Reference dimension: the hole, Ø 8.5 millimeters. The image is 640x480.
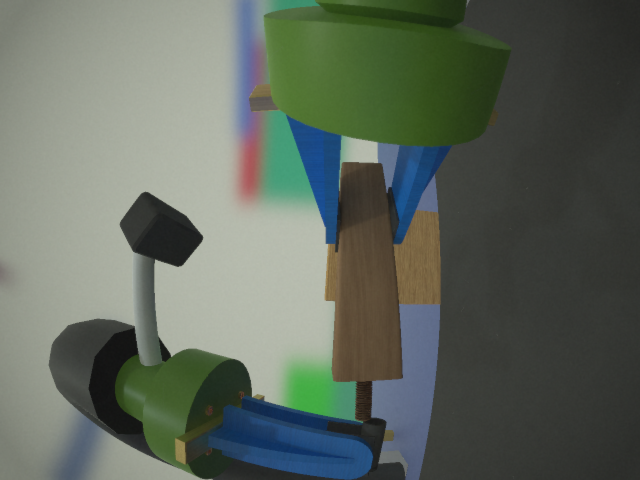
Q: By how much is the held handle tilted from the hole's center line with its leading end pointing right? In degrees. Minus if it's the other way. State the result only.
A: +6

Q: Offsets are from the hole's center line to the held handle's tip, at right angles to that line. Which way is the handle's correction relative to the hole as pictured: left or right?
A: Right

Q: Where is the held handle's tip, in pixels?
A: [363, 418]

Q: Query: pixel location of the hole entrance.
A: [374, 421]

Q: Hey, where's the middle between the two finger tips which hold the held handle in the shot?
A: [361, 235]

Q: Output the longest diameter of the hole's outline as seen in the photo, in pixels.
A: 18 px

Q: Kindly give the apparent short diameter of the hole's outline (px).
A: 6 px

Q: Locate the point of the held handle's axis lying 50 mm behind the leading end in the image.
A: [364, 315]

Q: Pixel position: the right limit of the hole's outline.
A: [384, 422]

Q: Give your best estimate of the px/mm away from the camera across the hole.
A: 0.7

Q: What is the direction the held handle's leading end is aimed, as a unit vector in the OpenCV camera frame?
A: [-0.01, 0.96, -0.28]

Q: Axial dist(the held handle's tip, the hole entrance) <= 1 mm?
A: yes

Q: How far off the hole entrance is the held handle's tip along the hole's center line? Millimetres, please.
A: 0.5 mm

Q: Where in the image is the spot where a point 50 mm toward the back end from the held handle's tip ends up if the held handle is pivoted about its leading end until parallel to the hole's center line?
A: [377, 316]

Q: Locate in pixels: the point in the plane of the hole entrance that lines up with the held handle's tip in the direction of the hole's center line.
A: [362, 419]
